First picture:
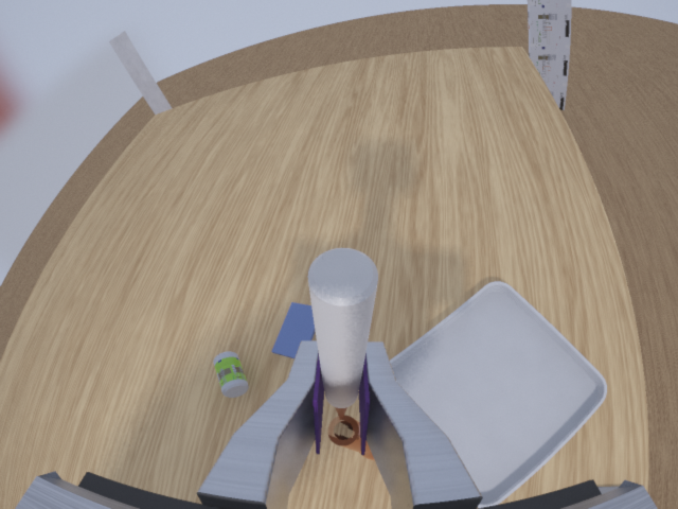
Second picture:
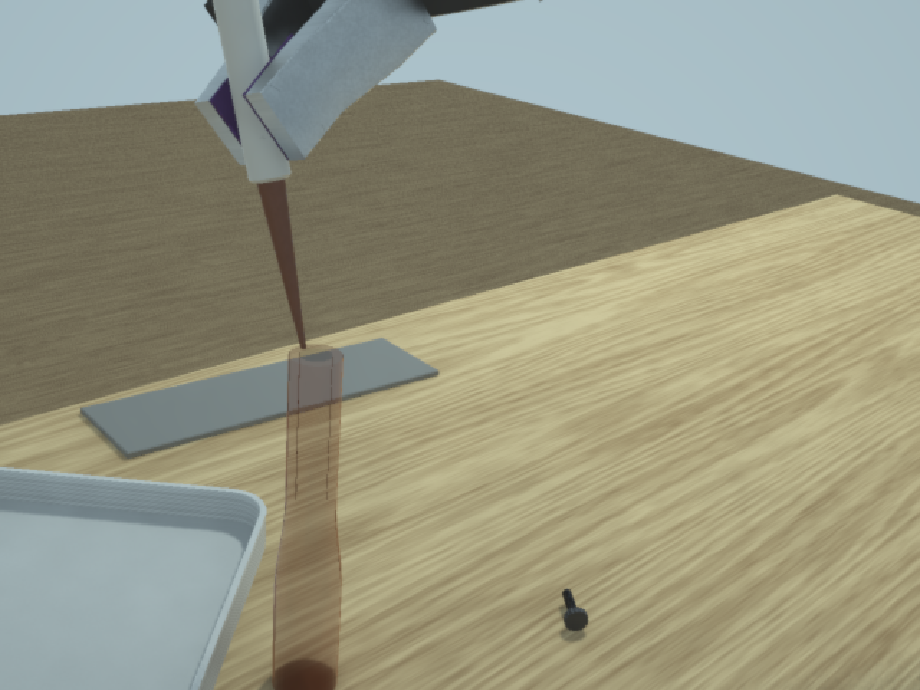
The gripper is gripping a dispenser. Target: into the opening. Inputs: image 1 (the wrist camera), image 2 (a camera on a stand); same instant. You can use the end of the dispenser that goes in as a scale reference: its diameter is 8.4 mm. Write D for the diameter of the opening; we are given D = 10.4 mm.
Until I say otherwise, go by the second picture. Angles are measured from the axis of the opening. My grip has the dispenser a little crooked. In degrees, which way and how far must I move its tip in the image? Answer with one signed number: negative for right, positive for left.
12°
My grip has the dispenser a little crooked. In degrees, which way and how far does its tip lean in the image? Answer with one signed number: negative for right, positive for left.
-12°
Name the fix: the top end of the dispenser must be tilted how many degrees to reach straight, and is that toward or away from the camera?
10 degrees toward the camera
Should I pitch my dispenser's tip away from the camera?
Yes.
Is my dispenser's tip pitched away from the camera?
No.
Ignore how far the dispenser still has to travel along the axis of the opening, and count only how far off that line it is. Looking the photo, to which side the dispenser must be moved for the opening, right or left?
Right
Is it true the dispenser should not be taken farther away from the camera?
No
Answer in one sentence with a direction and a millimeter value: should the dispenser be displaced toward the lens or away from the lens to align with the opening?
It should be displaced 5 mm away from the lens.
